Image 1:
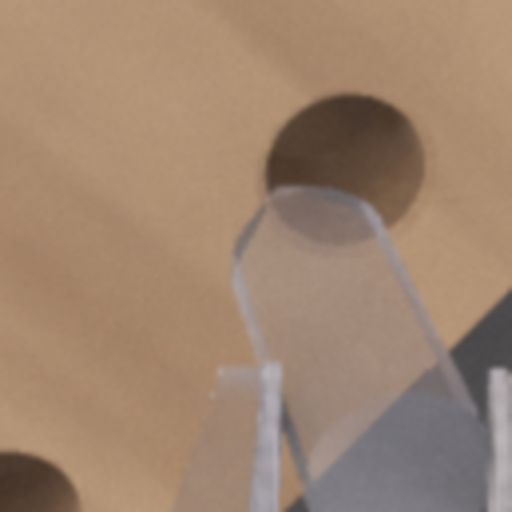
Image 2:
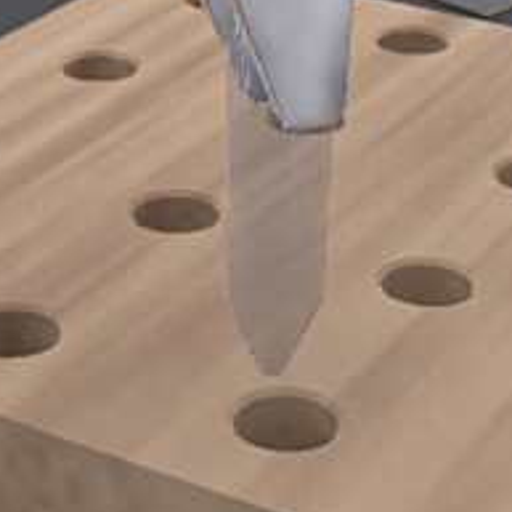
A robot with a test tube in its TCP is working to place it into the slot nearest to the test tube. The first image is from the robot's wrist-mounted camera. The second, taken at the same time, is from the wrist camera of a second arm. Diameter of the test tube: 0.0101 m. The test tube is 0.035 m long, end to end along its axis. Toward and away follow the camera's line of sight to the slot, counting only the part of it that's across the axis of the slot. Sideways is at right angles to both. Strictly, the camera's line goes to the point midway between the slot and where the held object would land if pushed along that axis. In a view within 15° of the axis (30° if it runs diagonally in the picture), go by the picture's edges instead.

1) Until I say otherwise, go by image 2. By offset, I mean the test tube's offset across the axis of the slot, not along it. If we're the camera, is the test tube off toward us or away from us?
away from us
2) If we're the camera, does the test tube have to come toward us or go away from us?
toward us
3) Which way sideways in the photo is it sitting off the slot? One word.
left
